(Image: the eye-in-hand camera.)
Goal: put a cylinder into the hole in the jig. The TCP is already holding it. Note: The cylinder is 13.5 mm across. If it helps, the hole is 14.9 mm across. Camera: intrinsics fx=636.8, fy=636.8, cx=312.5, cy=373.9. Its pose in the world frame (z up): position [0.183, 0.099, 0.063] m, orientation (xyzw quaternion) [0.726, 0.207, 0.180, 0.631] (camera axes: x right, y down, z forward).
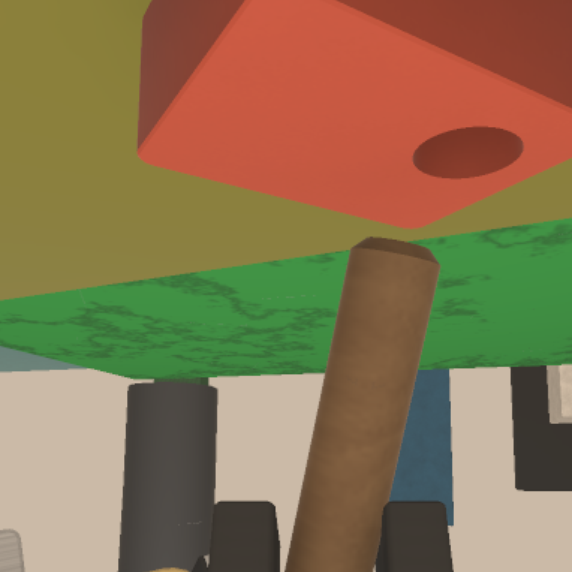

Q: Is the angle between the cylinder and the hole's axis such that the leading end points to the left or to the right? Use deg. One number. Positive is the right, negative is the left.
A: +14
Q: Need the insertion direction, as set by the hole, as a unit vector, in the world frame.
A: [0.00, 0.00, -1.00]
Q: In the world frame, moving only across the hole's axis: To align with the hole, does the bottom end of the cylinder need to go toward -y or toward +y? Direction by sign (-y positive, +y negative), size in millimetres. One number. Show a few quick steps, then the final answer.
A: Move to the right ≈ 10.0 mm, along [0.73, 0.68, 0.00]
Move away from the viewer ≈ -5.2 mm, along [0.68, -0.73, 0.00]
y: 10.0 × 0.68 + -5.2 × -0.73 = 10.6 mm
Answer: -10.6
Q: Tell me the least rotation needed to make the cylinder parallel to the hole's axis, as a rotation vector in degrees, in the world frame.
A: [-18, 2, 0]
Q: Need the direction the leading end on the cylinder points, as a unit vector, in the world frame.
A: [0.04, 0.31, -0.95]
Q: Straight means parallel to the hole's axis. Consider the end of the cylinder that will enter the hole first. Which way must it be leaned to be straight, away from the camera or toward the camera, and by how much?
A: Away from the camera, 12°
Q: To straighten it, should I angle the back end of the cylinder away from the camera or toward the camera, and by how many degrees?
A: Toward the camera, 12 degrees
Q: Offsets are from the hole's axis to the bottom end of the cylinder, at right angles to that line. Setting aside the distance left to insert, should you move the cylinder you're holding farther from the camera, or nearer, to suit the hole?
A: Nearer
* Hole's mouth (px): [467, 154]
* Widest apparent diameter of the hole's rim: 112 px
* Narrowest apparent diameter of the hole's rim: 50 px
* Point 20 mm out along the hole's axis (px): [472, 295]
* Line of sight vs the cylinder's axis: 84°
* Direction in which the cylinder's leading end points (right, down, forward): [0.20, -0.97, -0.11]
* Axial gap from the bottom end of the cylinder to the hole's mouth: 10.3 mm
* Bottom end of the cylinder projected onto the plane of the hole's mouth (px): [396, 177]
